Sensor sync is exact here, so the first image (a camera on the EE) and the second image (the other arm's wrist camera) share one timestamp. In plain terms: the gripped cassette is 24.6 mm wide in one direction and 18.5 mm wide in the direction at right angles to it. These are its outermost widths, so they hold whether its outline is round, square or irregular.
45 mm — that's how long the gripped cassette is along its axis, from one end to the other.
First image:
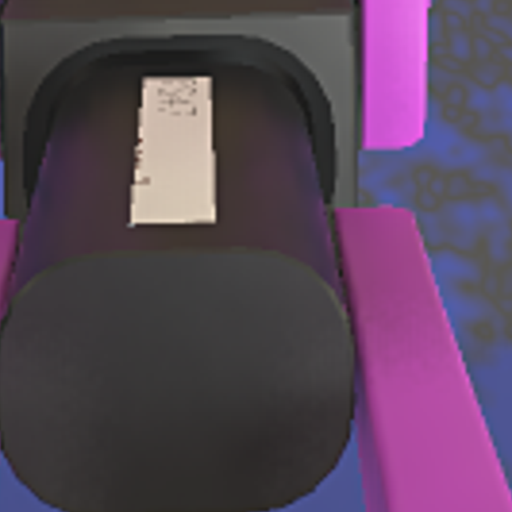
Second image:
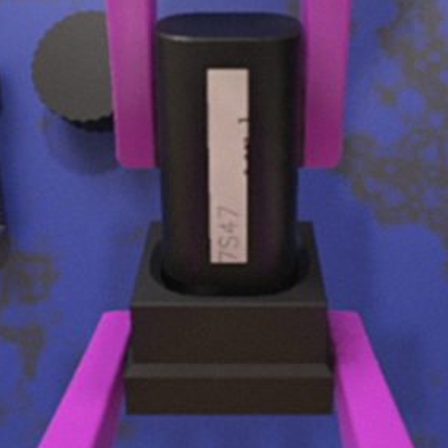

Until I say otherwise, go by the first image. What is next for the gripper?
It's lined up and straight, so slide it straight in.

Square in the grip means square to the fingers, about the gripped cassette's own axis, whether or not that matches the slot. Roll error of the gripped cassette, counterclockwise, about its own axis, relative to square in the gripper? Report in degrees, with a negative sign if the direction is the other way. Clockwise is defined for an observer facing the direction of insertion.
0
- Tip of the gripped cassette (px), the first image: [179, 159]
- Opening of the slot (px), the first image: [179, 159]
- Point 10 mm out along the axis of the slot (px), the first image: [179, 197]
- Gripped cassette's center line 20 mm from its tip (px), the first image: [178, 242]
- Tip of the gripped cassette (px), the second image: [230, 256]
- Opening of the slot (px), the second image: [230, 257]
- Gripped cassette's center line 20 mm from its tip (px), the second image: [229, 159]
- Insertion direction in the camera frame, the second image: [0.00, 0.95, 0.32]
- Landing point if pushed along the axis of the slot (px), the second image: [230, 257]
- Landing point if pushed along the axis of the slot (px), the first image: [179, 159]
